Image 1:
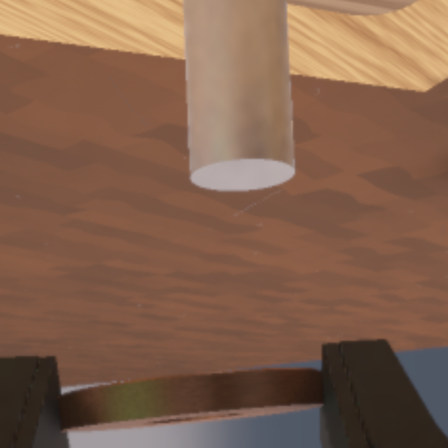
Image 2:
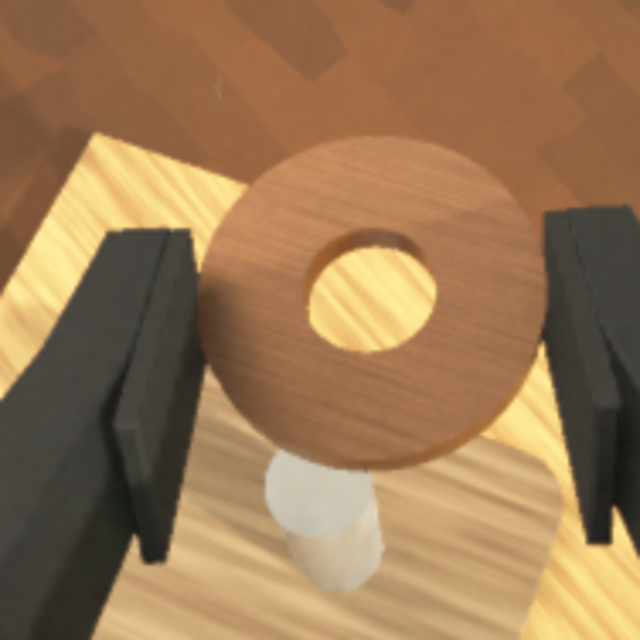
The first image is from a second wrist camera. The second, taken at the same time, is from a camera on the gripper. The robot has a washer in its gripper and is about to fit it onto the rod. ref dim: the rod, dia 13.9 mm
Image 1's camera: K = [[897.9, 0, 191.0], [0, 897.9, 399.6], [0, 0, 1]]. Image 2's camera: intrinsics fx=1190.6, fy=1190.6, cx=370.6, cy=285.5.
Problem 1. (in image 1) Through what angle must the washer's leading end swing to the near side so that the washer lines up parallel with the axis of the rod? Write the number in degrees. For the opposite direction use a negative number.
0
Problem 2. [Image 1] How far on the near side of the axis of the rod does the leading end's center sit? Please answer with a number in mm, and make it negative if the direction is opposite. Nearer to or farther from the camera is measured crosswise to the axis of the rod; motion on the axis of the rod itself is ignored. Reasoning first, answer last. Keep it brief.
Image 1: leading end at (189, 384), rod at (242, 175)
Image 2: leading end at (373, 306), rod at (318, 484)
Let g be the gap along the axis, d the offset away from image 1's camera, and s the offset to the right in image 1
s ≈ -8.7 mm
In image 1 it looks 29.3 mm out along the axis: 0.96 g + 0.29 d + 0.01 s = 29.3
In image 2 it looks 16.9 mm out along the axis: 0.26 g + 0.92 d + 0.28 s = 16.9
Solving: g = 26.5 mm, d = 13.5 mm
Final answer: -13.5
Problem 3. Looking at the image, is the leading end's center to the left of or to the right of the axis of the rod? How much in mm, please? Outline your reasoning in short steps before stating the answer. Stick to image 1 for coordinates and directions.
Leading end at (189, 384), rod at (242, 175)
Gap along the axis ≈ 26.7 mm
Pushed straight on, it lands at (182, 205)
Its miss has a component of 61.5 px left
Scale that way ≈ 7.09 px/mm
Offset = 61.5 / 7.09 = 8.7 mm
Final answer: 8.7 mm left
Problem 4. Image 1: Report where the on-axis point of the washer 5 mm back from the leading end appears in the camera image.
(192, 418)
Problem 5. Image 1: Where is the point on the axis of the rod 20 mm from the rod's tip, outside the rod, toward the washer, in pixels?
(249, 324)
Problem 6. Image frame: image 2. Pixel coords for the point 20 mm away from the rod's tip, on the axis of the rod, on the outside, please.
(303, 440)
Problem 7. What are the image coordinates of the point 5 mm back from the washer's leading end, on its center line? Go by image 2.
(369, 288)
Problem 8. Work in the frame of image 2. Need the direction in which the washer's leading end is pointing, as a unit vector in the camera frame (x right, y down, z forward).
[0.10, 0.40, 0.91]
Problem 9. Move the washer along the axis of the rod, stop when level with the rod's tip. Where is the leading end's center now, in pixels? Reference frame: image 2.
(381, 384)
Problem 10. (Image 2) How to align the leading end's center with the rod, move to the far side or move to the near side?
near side
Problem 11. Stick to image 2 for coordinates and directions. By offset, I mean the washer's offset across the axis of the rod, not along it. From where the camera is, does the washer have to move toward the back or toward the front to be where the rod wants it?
front
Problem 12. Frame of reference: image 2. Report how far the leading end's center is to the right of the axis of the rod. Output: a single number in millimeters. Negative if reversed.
10.7
